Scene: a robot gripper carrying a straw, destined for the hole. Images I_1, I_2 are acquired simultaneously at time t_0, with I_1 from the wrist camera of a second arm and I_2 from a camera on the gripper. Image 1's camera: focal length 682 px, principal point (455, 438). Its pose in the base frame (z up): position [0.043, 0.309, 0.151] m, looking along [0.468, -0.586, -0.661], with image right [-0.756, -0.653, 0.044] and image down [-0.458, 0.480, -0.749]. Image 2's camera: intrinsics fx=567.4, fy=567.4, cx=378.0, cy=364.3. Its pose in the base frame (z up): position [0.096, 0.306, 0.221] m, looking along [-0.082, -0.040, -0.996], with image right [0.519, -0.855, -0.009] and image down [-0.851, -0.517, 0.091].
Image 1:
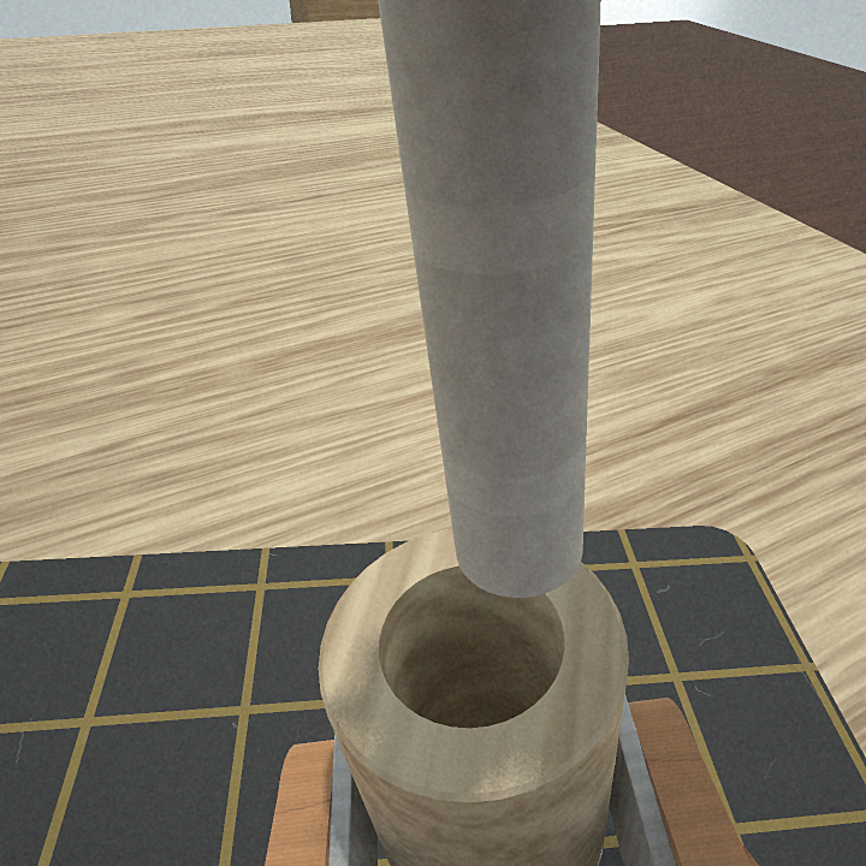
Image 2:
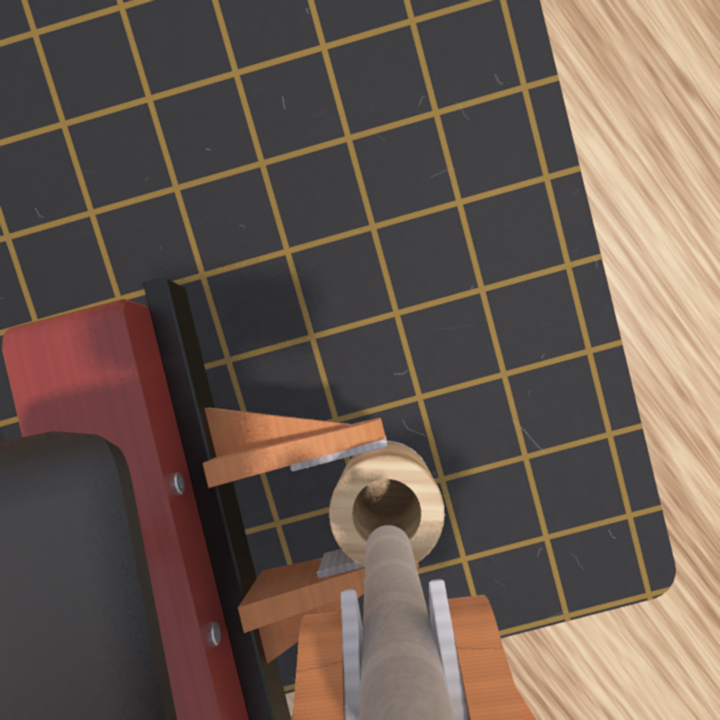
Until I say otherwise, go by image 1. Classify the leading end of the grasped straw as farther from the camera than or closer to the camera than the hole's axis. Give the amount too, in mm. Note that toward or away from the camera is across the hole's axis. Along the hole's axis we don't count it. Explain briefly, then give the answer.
Image 1: tip at (518, 546), hole at (470, 638)
Image 2: tip at (388, 548), hole at (386, 513)
Let g be the gap along the axis, d the offset away from image 1's camera, and s the offset to the right in image 1
s ≈ 4.1 mm
In image 1 it looks 5.5 mm out along the axis: 0.55 g + 0.83 d - 0.05 s = 5.5
In image 2 it looks 0.2 mm across the axis (right is positive): 0.98 d + 0.18 s = 0.2
Solving: g = 11.2 mm, d = -0.5 mm
Answer: 0.5 mm closer
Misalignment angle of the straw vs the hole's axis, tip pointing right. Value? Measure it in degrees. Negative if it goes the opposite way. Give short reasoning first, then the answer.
Tip at (518, 546)
20 mm back along its center line: (503, 276)
If it were straight, that would be at (507, 280)
The difference has a component of 3.0 px left
At about 20.17 px/mm, that's 3.0 / 20.17 = 0.1 mm
Its back end leans asin(0.1 / 20) = 0° that way
Answer: 0
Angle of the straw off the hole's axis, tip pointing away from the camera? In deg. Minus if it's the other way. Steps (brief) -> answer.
Tip at (518, 546)
20 mm back along its center line: (503, 276)
If it were straight, that would be at (507, 280)
The difference has a component of 4.8 px farther from the camera
At about 9.53 px/mm, that's 4.8 / 9.53 = 0.5 mm
Its back end leans asin(0.5 / 20) = 1° that way, so its tip points closer to the camera
Answer: -1
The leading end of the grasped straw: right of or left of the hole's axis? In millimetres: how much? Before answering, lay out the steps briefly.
Tip at (518, 546), hole at (470, 638)
Gap along the axis ≈ 11.3 mm
Pushed straight in, it lands at (522, 640)
Its miss has a component of 51.2 px right
Scale that way ≈ 12.61 px/mm
Offset = 51.2 / 12.61 = 4.1 mm
Answer: 4.1 mm right
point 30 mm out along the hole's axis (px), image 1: (428, 305)
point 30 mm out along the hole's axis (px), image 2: (387, 555)
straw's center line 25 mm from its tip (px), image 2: (393, 593)
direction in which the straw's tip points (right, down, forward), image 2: [-0.01, 0.05, 1.00]
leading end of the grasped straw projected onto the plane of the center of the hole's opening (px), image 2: (388, 533)
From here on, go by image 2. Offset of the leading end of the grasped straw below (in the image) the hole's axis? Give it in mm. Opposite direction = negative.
4.1
